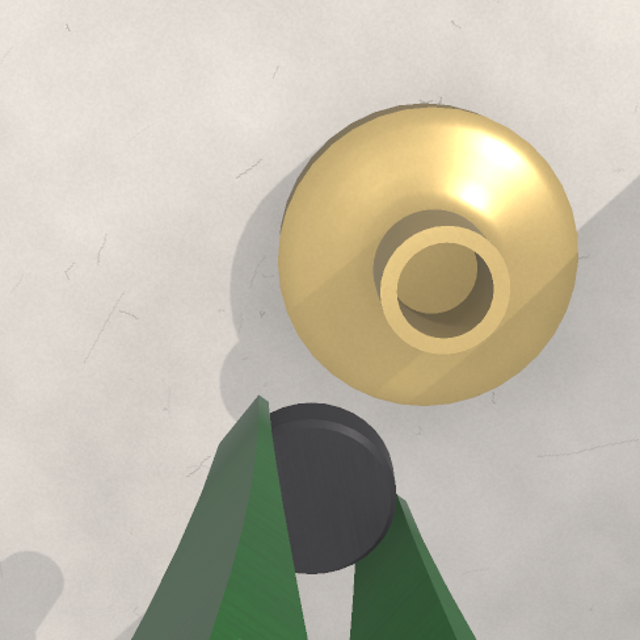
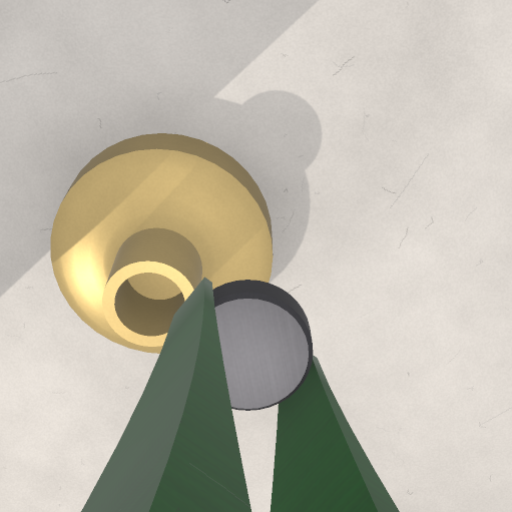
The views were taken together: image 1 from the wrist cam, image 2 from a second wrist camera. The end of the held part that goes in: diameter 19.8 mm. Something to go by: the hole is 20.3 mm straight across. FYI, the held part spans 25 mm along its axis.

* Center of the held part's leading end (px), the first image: [311, 441]
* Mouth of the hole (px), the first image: [445, 291]
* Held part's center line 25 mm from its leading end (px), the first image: [311, 500]
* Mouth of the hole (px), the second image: [149, 304]
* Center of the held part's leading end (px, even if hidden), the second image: [247, 309]
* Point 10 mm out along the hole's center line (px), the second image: [146, 320]
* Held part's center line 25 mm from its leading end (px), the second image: [247, 354]
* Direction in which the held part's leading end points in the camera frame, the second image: [0.00, -0.35, 0.94]
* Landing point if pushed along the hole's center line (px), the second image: [249, 242]
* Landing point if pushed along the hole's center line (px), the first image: [309, 380]
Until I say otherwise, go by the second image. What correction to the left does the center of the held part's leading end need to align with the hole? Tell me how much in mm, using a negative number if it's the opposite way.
+25.3
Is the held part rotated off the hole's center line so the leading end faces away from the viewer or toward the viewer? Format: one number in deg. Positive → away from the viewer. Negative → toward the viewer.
+4
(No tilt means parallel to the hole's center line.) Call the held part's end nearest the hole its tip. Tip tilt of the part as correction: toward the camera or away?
As correction, the tip should be tilted 4° toward the camera.
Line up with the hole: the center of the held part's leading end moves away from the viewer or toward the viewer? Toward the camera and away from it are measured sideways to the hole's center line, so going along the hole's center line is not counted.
Away
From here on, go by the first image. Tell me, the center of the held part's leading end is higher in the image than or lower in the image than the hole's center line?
Lower
